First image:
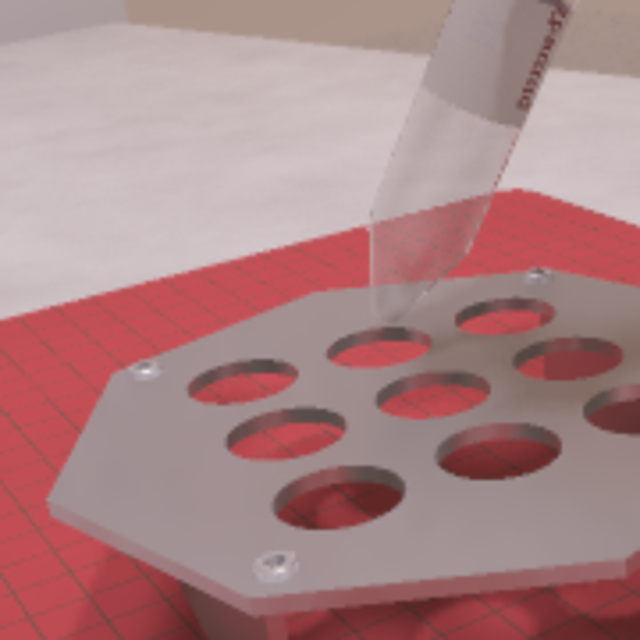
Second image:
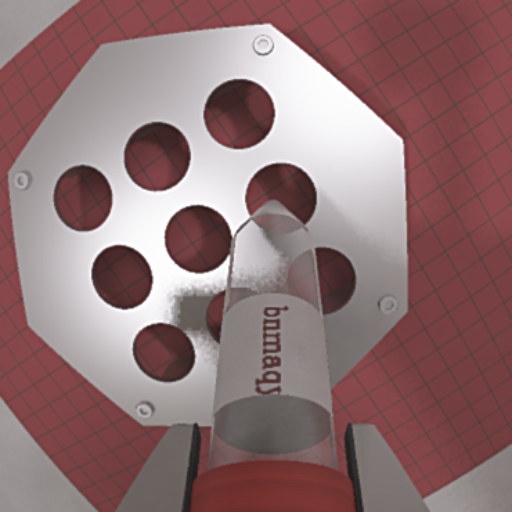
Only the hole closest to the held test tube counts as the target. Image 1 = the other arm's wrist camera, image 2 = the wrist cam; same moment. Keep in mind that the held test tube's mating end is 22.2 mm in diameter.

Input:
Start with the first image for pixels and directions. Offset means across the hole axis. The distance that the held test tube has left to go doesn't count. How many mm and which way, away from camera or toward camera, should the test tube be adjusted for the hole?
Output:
2.7 mm away from the camera.
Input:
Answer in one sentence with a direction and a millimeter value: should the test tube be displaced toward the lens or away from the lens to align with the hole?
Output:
It should be displaced 2.7 mm away from the lens.
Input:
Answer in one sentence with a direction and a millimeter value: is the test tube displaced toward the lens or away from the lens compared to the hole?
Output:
It is displaced 2.7 mm toward the lens.
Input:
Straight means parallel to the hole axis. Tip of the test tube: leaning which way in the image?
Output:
Left
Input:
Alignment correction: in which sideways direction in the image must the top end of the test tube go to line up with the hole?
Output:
Left
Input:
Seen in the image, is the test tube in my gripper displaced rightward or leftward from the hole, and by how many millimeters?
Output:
Rightward, 1.8 mm
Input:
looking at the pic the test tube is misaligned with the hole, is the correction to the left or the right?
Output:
to the left
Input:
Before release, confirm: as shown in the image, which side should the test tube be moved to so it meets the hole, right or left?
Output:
Left
